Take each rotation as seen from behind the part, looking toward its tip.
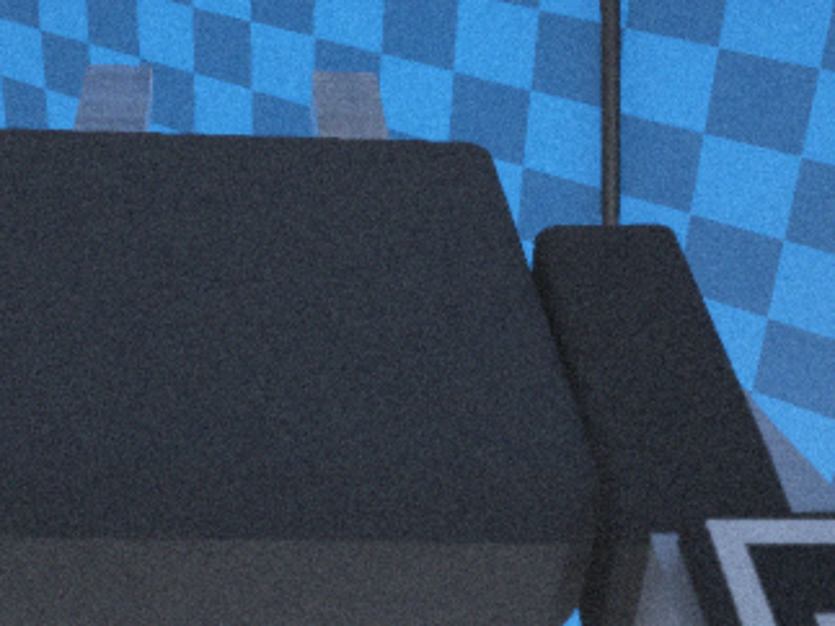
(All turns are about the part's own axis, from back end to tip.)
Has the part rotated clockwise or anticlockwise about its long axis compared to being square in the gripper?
Clockwise

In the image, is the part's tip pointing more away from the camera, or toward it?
Away

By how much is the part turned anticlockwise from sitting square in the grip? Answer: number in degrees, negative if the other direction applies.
-4.5
